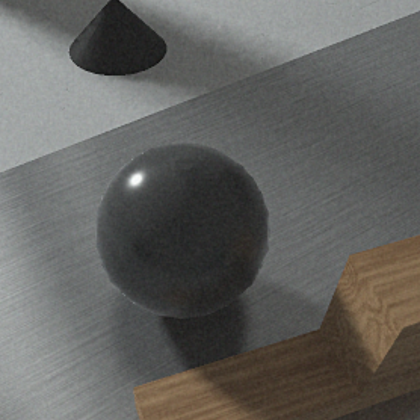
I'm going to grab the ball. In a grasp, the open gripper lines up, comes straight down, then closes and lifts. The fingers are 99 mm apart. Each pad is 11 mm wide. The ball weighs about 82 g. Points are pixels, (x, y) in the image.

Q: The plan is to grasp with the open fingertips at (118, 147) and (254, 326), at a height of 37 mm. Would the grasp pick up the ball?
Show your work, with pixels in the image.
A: Way in: clear.
The fingers overlap it by 27 mm from their tips.
Width at the pads: 61 mm
Once gripped, the pads press on it about 10° from head-on.
Weight: about 82 g
Center of mass: (181, 231), 3 mm horizontally from the middle of where it's gripped
The pads can hold that.
Answer: Yes.
